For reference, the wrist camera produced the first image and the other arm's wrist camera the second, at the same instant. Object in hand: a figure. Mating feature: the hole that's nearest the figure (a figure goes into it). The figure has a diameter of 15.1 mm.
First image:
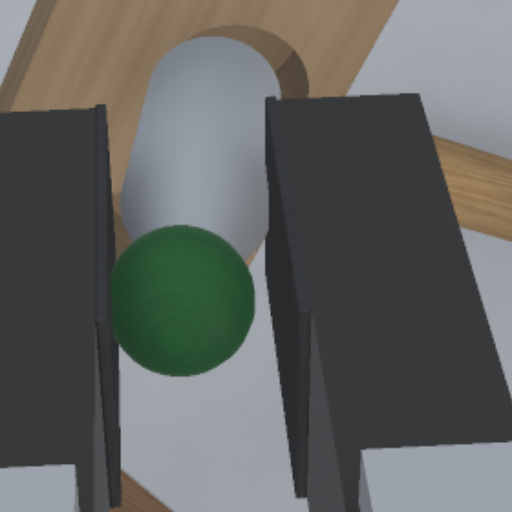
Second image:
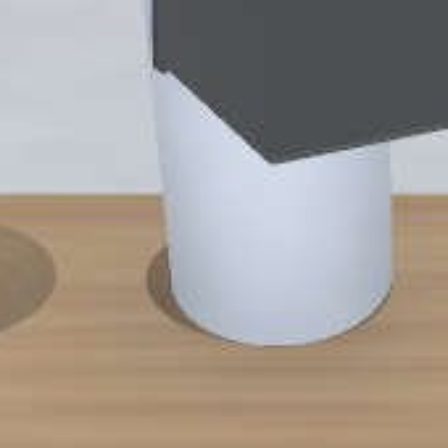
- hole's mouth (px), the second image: (268, 278)
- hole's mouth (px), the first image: (233, 90)
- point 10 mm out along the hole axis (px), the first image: (236, 138)
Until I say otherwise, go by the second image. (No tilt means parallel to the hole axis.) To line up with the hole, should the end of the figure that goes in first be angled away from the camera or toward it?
toward
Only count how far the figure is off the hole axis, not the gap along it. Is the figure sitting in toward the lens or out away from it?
in
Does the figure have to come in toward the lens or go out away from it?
out
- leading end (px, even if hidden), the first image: (214, 95)
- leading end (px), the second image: (282, 279)
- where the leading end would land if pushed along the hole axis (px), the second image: (281, 294)
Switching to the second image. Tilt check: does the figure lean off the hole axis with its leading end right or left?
right
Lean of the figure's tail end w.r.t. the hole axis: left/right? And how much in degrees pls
3.7 degrees left
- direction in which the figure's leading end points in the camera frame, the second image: [0.05, 0.72, 0.69]
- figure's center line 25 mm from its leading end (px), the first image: (196, 201)
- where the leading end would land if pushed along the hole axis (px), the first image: (214, 90)
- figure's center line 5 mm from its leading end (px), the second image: (278, 221)
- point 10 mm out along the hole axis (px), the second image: (271, 150)
